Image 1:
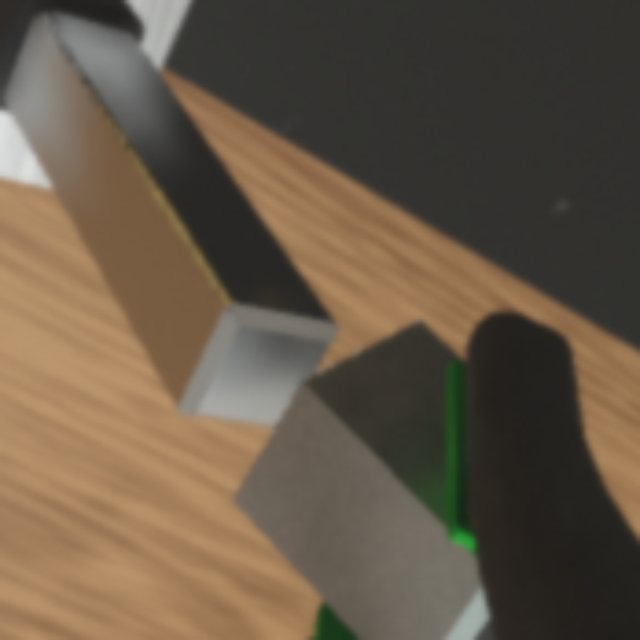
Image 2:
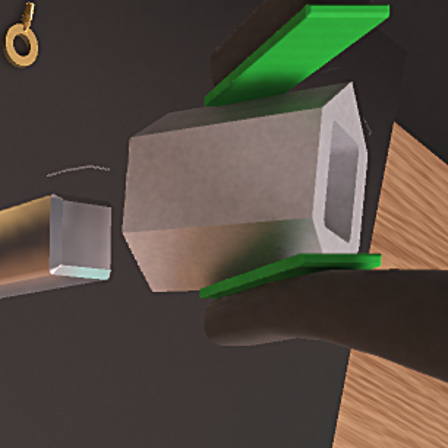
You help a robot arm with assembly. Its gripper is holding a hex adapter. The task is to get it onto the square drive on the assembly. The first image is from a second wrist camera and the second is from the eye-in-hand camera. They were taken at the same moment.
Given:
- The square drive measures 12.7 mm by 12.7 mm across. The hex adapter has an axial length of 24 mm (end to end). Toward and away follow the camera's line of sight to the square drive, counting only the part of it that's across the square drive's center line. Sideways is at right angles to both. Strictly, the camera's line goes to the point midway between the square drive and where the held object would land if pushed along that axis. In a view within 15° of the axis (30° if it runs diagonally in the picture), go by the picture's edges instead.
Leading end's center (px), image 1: (348, 433)
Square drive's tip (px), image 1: (264, 377)
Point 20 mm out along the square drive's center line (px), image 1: (346, 507)
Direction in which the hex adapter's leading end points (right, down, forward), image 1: [-0.65, -0.63, 0.42]
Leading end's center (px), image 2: (158, 203)
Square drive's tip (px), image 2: (86, 235)
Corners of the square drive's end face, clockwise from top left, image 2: (61, 198), (112, 205), (111, 272), (60, 266)
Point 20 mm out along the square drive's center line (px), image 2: (189, 210)
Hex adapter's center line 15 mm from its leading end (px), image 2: (267, 191)
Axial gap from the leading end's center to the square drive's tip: 12.4 mm
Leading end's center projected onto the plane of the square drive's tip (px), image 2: (98, 219)
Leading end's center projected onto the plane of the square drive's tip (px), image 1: (296, 356)
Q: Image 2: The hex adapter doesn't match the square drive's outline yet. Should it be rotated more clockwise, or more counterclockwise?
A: It should be rotated more counterclockwise.
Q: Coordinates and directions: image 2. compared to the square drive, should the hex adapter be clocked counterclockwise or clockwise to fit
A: counterclockwise
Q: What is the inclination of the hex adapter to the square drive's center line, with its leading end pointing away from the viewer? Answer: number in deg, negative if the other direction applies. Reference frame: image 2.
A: -19
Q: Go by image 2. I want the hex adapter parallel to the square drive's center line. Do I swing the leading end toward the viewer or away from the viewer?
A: Away
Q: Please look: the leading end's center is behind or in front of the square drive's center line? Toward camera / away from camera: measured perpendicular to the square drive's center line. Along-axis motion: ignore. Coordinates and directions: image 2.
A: Behind
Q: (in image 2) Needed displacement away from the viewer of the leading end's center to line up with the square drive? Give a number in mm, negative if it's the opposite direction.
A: -3.0
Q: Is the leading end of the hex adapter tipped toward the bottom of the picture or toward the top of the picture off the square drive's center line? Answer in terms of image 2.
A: Up
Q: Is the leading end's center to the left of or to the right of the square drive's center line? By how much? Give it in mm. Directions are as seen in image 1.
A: 3.7 mm right
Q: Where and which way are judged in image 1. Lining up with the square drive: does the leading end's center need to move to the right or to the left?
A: Left
